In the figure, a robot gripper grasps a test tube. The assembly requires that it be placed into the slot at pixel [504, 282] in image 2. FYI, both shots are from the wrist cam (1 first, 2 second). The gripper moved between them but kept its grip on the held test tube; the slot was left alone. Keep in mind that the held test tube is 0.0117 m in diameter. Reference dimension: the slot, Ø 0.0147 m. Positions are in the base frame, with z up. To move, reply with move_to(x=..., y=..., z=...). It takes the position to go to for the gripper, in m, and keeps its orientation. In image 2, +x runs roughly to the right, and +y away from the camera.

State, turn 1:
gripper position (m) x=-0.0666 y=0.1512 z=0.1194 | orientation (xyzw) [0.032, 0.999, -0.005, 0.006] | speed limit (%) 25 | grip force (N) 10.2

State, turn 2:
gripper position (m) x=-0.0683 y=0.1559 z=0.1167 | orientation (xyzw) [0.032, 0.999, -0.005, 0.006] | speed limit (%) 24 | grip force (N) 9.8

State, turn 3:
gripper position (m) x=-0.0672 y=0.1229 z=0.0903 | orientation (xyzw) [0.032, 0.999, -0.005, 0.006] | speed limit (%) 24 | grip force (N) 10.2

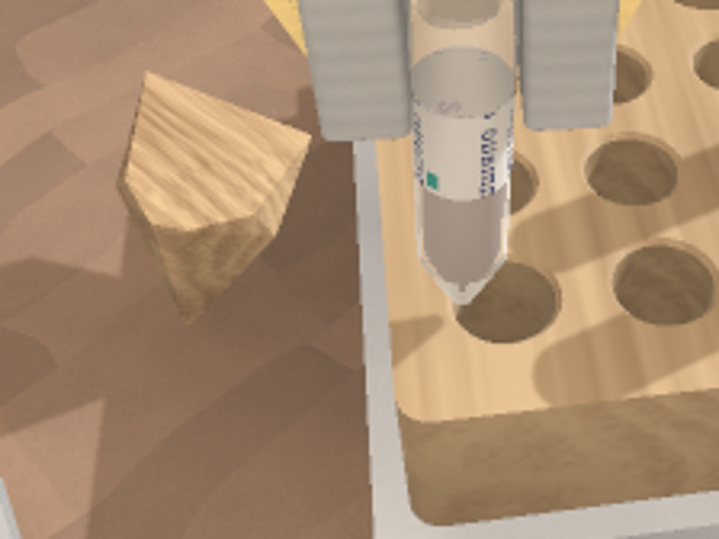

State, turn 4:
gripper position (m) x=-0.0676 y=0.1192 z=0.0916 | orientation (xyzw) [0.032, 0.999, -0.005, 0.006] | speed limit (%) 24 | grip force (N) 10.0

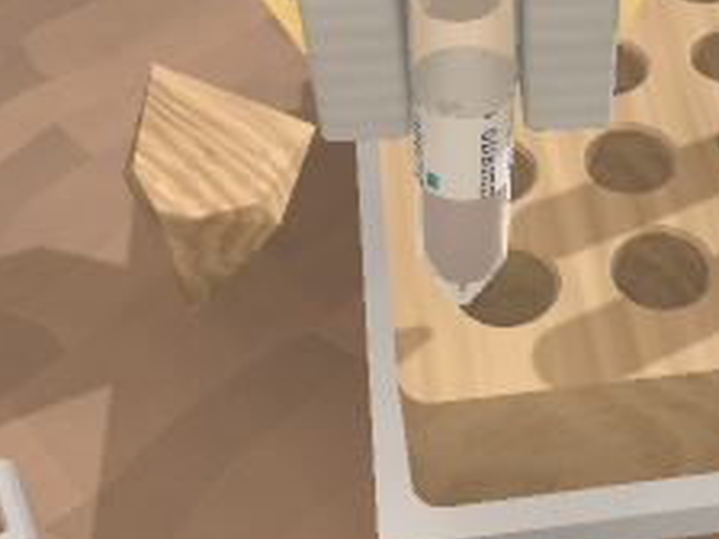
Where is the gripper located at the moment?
x=-0.0676 y=0.1192 z=0.0916

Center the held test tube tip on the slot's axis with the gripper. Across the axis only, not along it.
move_to(x=-0.0611, y=0.1245, z=0.0916)

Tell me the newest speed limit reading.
24%

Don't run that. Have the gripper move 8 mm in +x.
move_to(x=-0.0596, y=0.1192, z=0.0916)
